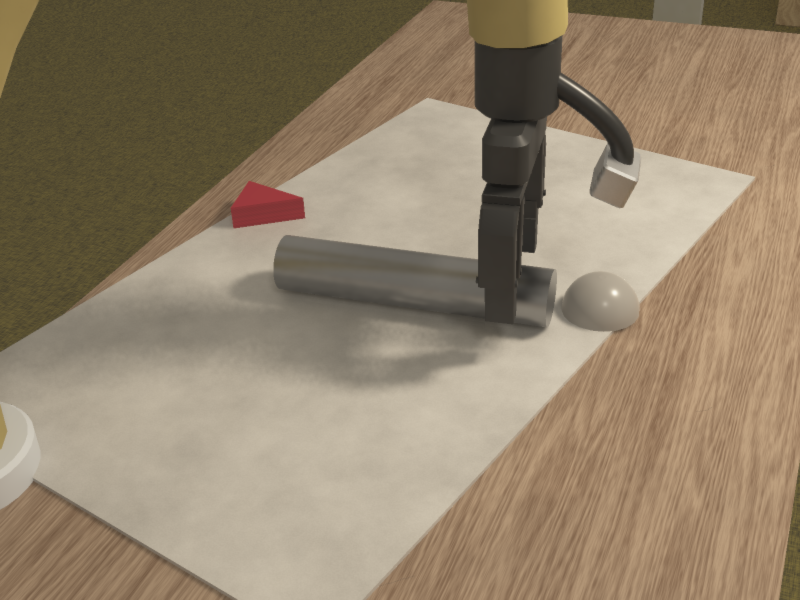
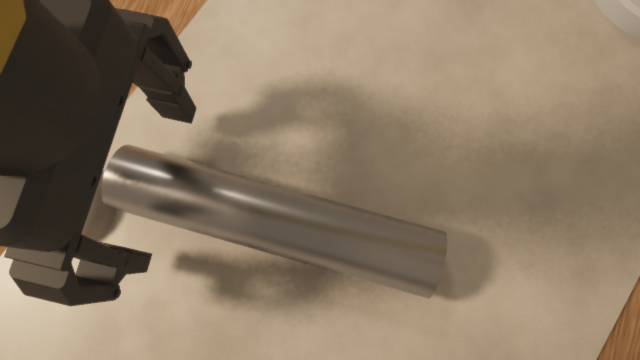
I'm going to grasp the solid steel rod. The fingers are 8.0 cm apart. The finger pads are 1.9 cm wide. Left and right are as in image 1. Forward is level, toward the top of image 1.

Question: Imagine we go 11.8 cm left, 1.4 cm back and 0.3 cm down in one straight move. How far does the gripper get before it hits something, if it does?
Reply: About 5.2 cm
